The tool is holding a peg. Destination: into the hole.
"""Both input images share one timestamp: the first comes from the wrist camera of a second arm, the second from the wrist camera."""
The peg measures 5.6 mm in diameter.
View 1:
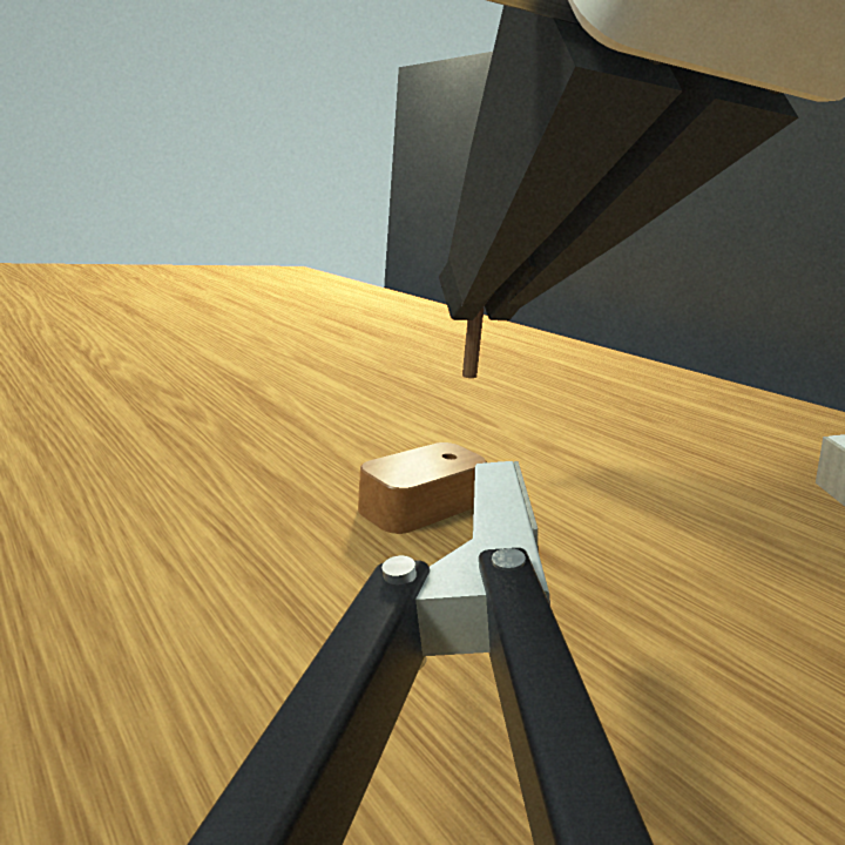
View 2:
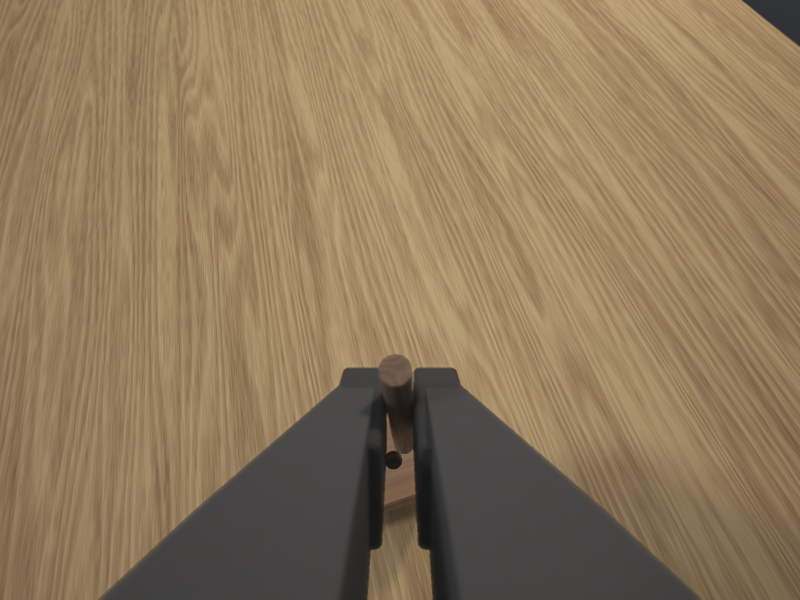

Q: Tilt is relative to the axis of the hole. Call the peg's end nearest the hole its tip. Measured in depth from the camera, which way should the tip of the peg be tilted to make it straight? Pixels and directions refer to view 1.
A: Toward the camera
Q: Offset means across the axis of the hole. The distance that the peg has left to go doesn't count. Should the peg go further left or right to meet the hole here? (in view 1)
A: left
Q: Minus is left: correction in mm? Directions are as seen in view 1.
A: -4.0 mm
